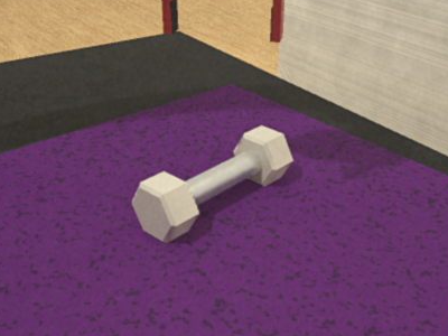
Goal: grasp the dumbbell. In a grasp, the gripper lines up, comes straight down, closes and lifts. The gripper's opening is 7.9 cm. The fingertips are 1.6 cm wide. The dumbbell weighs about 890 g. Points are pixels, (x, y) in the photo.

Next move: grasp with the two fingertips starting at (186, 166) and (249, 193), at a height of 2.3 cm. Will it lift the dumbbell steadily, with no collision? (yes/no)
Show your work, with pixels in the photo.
Way in: clear.
The fingers overlap it by 1.4 cm from their tips.
Width at the pads: 2.4 cm
Once gripped, the pads press on it head-on.
Weight: about 890 g
Center of mass: (217, 179), 0.1 cm horizontally from the middle of where it's gripped
The pads can hold that.
Answer: yes
